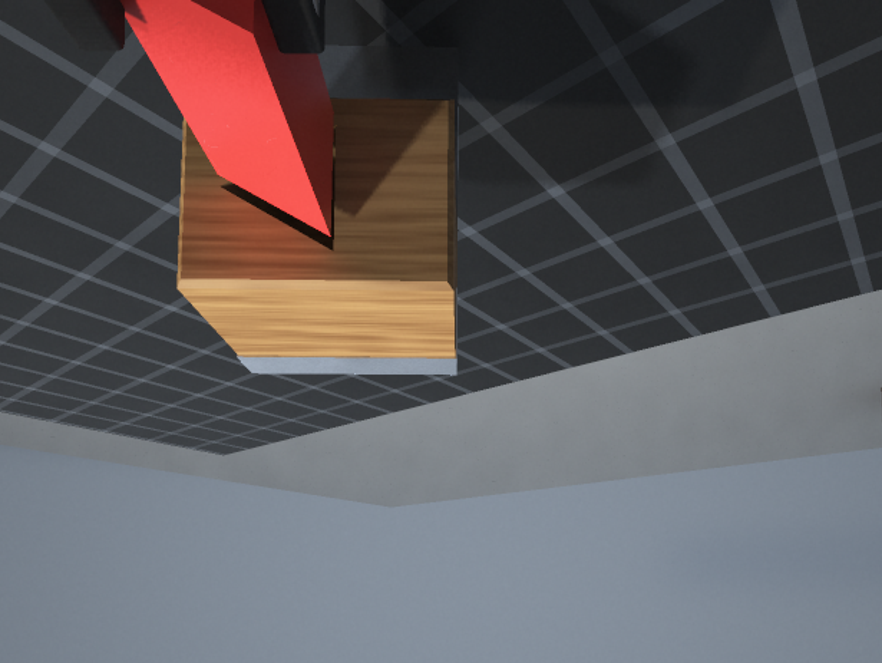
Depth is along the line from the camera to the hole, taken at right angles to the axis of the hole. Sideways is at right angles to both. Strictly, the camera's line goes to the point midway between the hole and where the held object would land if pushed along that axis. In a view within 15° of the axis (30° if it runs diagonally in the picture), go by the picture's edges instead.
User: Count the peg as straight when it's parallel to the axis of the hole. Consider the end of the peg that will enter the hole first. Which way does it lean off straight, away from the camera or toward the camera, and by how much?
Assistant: Toward the camera, 2°

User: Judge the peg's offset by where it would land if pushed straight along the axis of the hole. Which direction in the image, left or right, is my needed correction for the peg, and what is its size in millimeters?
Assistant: Left, 1 mm

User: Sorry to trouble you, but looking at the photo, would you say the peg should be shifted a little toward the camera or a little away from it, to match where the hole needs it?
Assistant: toward

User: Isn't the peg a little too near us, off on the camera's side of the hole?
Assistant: No

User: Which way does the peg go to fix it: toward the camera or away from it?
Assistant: Toward the camera, 2 mm.
